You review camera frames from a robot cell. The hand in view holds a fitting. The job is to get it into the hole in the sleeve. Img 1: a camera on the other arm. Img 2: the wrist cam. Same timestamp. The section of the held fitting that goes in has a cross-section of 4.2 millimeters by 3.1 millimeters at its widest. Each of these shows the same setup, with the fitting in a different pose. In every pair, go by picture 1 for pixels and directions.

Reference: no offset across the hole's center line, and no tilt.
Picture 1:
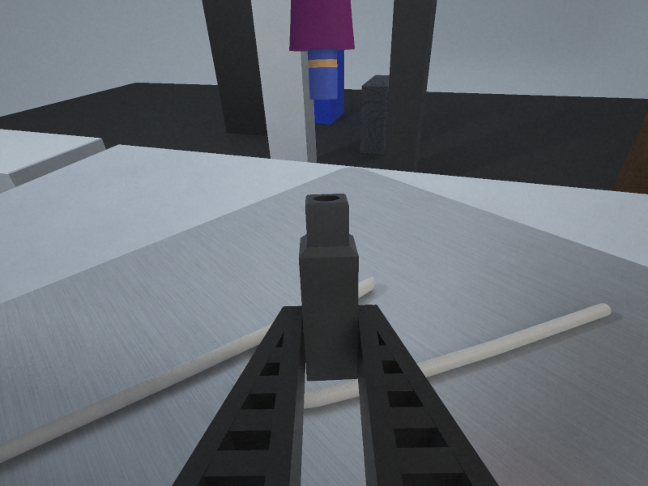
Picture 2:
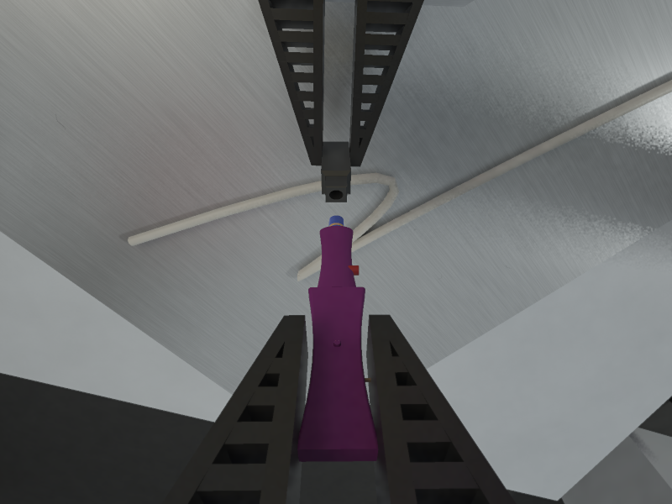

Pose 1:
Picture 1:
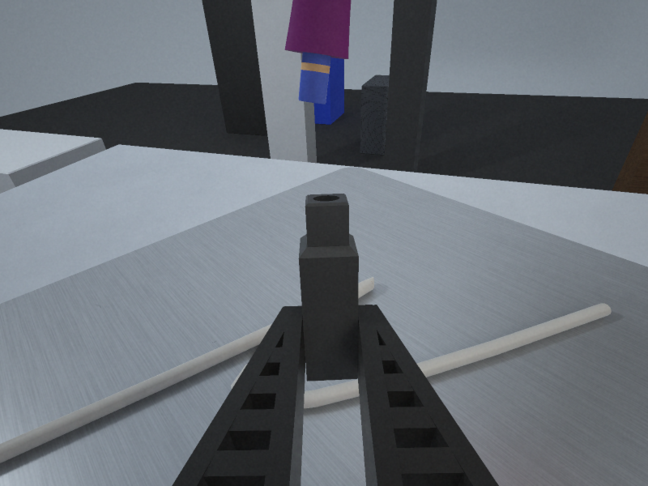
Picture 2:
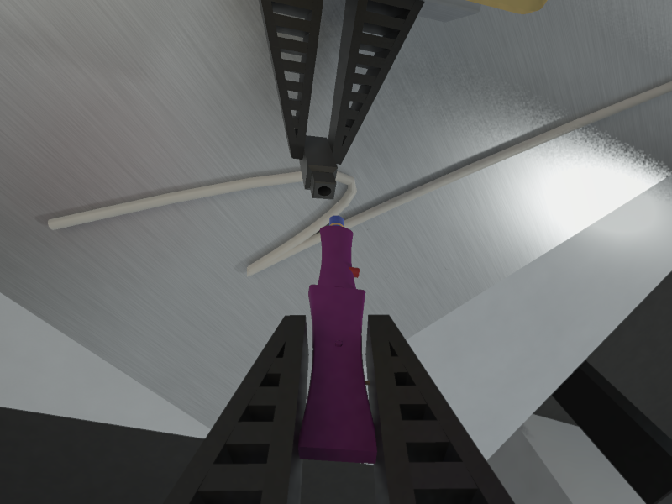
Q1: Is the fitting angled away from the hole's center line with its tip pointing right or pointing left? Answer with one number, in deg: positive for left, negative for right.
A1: 9
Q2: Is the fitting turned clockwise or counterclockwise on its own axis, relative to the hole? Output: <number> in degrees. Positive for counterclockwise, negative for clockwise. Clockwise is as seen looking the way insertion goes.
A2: 1
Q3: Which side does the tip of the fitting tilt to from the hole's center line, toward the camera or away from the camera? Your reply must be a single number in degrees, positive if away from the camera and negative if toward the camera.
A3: 0
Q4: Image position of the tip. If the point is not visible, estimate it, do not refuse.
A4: [312, 102]
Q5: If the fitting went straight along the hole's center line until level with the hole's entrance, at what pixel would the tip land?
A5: [315, 196]
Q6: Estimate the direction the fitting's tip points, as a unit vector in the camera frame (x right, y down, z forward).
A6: [-0.12, 0.90, 0.41]
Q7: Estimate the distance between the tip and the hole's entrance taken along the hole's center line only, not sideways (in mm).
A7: 15.0 mm

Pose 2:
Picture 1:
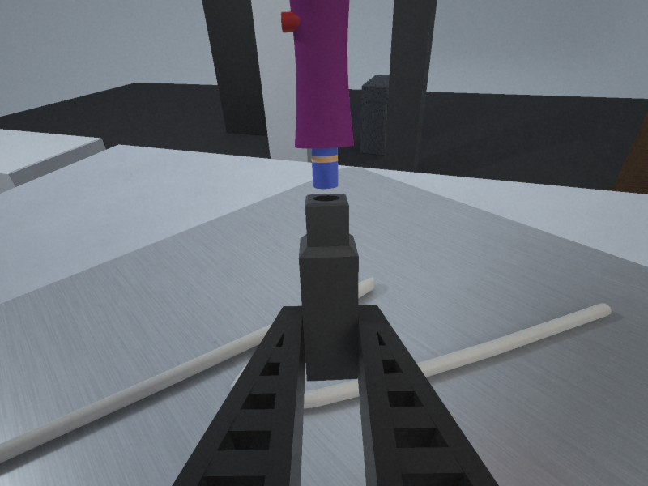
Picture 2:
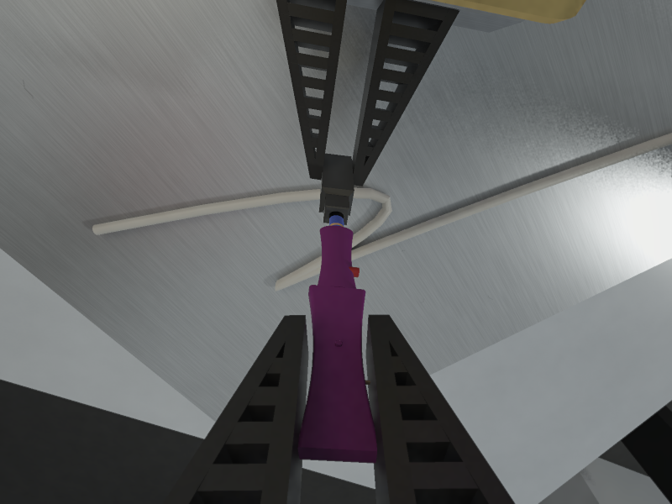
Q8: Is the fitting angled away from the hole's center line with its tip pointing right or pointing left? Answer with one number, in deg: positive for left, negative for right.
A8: 0
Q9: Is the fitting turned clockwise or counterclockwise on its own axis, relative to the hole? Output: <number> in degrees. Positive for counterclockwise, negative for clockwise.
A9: 0
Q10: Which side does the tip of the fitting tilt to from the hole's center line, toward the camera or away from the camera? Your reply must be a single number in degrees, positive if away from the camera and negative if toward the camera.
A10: 0
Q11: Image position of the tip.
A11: [325, 186]
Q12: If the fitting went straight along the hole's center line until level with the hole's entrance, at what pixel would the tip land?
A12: [326, 198]
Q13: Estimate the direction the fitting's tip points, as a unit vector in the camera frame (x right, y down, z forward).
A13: [0.03, 0.91, 0.42]
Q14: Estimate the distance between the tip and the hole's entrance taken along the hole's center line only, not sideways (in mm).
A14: 2.0 mm

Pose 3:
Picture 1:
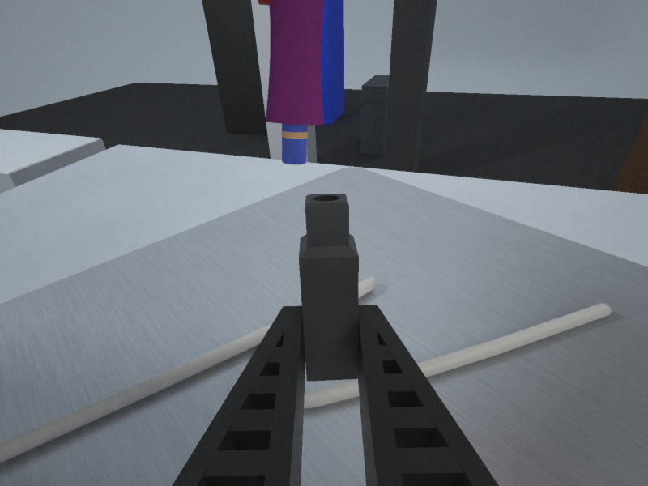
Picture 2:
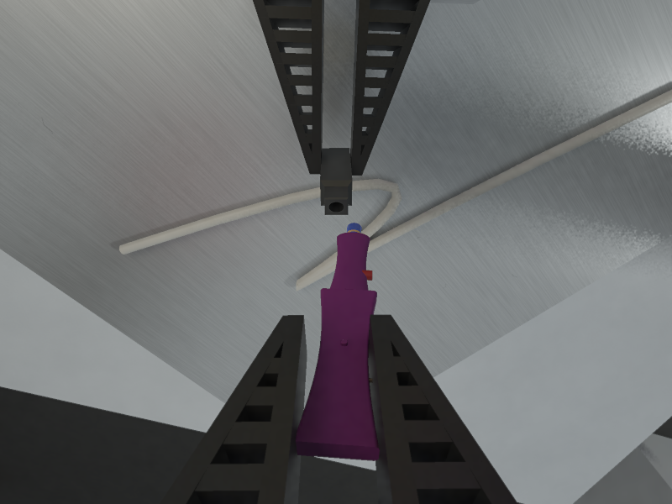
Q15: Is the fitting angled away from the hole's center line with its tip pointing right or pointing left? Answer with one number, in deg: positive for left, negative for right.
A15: 5
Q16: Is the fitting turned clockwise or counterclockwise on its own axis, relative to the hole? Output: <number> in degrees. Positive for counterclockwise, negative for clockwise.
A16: 0
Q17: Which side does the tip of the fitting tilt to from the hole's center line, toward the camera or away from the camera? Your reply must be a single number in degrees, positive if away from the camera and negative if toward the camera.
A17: 3
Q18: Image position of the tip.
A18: [294, 162]
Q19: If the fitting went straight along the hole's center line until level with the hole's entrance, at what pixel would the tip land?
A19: [296, 193]
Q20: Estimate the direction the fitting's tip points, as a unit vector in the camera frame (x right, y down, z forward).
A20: [-0.06, 0.88, 0.46]
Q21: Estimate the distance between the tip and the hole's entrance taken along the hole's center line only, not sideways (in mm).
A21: 5.4 mm

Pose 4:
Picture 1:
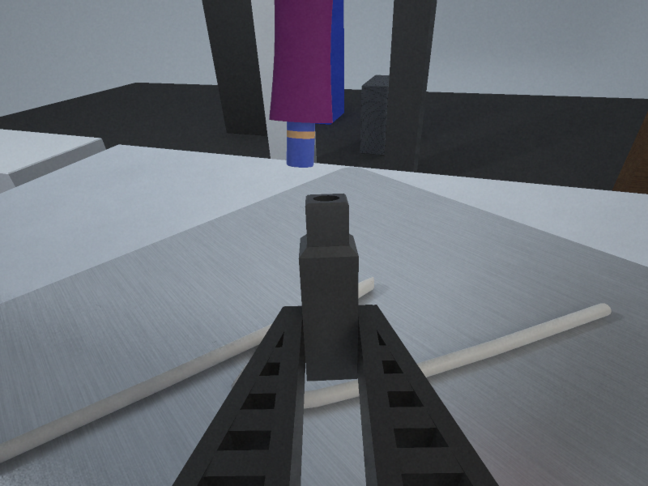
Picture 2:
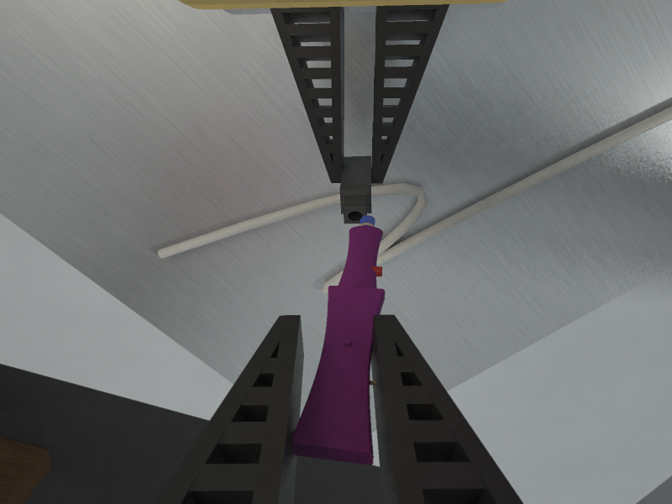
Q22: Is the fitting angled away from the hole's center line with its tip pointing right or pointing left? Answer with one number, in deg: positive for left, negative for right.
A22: 5
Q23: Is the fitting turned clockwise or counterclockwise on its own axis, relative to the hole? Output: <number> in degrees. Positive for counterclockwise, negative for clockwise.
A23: -1
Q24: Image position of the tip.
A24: [300, 165]
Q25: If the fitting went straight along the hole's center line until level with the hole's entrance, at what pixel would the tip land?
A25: [302, 203]
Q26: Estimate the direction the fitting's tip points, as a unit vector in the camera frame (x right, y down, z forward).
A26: [-0.05, 0.91, 0.42]
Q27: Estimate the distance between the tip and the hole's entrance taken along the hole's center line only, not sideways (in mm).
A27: 6.1 mm
